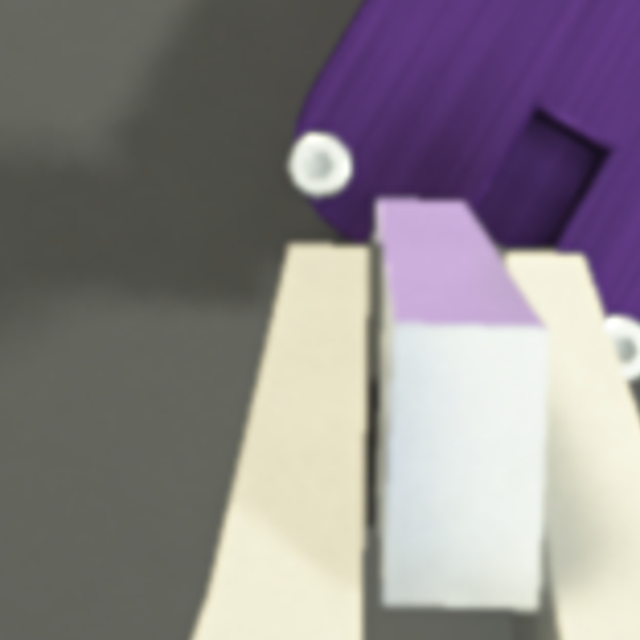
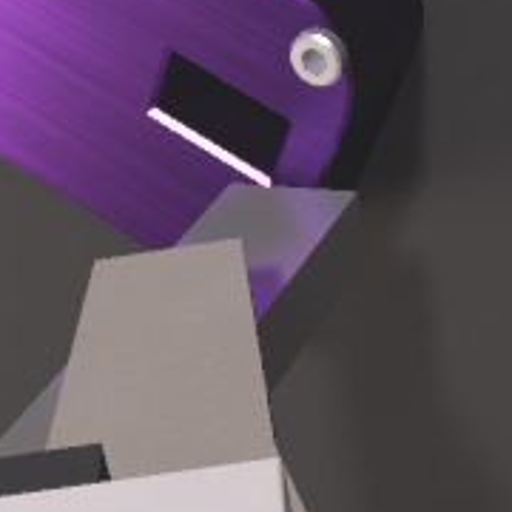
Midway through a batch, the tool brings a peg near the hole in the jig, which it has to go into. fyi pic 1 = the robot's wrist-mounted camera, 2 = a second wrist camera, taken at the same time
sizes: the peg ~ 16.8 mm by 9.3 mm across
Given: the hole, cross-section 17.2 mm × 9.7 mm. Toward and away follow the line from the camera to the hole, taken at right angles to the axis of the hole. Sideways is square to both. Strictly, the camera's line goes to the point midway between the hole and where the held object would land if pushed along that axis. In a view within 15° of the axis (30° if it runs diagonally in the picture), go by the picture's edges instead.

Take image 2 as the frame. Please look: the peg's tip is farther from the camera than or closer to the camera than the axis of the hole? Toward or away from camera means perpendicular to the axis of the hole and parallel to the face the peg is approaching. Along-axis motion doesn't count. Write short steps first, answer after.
Tip at (298, 221), hole at (218, 117)
Gap along the axis ≈ 1.3 mm
Pushed straight in, it lands at (303, 215)
Its miss has a component of 10.0 px farther from the camera
Scale that way ≈ 5.9 px/mm
Offset = 10.0 / 5.9 = 1.7 mm
=> farther

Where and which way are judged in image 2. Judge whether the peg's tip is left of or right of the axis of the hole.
right

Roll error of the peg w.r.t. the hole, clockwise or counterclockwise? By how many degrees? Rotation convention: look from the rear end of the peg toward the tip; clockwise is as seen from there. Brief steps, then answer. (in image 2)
Across its tip, its midline runs from (236, 216) to (362, 226)
Matched to the hole, that would run from (239, 188) to (357, 254)
So it's rolled about 29° counterclockwise
=> counterclockwise, 29 deg
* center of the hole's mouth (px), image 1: (536, 195)
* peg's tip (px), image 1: (417, 279)
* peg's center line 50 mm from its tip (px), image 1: (445, 387)
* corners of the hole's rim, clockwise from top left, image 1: (538, 104), (614, 150), (534, 286), (458, 239)
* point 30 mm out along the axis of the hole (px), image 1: (560, 194)
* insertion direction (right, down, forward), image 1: [0.02, 0.10, 0.99]
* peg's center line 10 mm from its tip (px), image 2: (264, 262)
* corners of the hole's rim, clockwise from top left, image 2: (168, 51), (288, 123), (266, 181), (152, 111)
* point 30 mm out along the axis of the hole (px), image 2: (77, 250)
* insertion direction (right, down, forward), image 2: [0.52, -0.58, 0.62]
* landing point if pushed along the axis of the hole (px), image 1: (417, 278)

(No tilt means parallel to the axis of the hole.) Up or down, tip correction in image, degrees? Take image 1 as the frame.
Down 6°

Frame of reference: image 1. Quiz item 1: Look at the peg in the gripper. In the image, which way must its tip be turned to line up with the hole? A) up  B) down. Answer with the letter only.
B
